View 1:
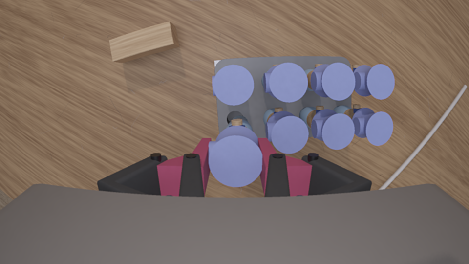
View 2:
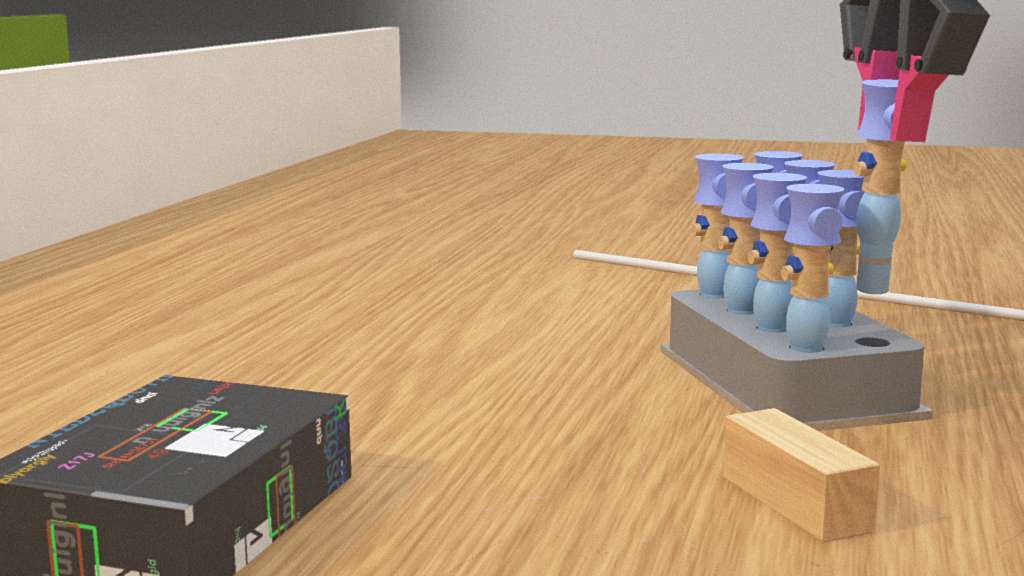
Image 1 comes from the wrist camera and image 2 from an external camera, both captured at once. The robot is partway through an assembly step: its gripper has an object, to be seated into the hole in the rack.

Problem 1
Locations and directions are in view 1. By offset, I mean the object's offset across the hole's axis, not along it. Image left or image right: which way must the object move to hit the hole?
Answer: Image left
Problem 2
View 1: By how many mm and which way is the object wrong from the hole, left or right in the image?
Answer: 4 mm right
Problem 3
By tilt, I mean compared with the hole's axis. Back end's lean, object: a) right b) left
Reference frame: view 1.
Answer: b
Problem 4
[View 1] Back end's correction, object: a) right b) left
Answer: a
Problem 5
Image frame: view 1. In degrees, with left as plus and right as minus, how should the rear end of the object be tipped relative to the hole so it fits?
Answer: -3.0°
